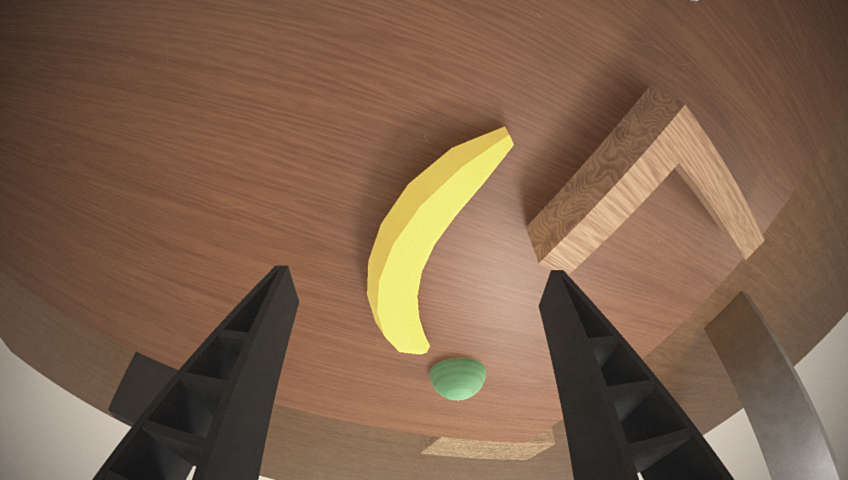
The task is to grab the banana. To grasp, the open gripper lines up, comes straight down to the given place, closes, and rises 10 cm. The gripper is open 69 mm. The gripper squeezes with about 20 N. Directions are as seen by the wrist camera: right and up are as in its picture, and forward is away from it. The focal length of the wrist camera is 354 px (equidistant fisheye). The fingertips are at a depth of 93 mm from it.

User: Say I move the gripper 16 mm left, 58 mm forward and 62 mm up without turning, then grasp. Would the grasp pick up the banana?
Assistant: No

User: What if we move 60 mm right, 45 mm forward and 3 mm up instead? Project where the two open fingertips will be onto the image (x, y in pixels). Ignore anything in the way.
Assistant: [485, 264] and [634, 263]

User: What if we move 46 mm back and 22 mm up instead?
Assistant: [195, 176] and [637, 184]
